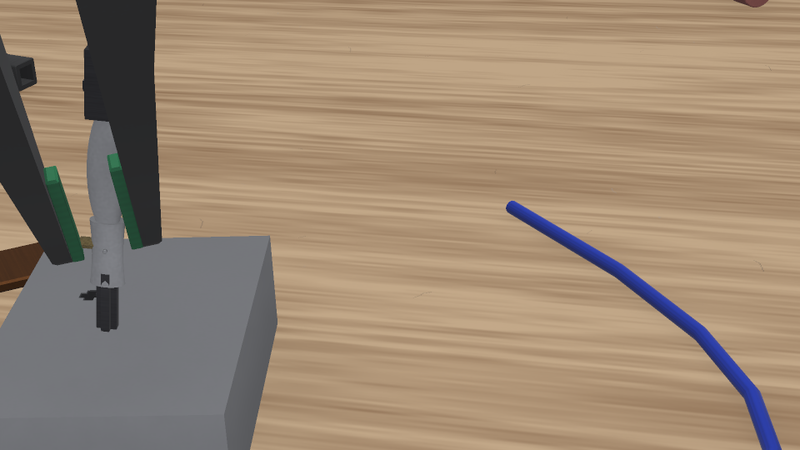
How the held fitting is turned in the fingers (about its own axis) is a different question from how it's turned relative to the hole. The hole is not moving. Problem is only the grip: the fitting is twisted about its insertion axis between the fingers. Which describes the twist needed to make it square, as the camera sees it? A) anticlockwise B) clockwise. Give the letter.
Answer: A
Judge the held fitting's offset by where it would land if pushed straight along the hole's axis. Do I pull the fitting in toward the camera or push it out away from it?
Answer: Push it out away from the camera, 33 mm.
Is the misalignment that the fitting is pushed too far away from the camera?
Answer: No
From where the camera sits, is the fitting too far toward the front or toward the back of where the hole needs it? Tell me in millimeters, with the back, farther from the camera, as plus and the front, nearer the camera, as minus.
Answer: -33 mm
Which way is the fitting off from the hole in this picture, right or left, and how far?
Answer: Right, 3 mm
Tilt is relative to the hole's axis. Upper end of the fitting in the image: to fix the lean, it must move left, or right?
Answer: left
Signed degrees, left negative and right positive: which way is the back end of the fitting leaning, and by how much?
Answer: +7°
